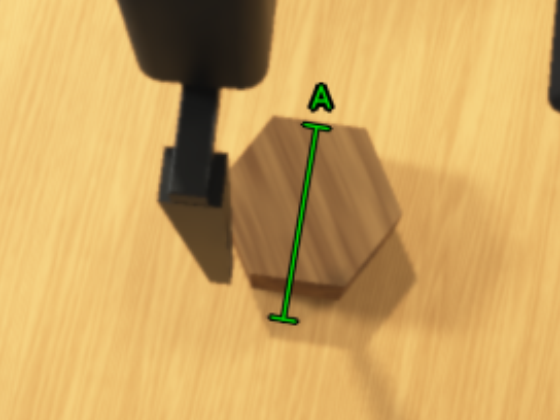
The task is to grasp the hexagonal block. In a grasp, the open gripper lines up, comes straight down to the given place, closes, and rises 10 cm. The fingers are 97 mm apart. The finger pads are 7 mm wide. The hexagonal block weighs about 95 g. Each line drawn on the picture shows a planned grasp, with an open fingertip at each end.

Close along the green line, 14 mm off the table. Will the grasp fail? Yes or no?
No
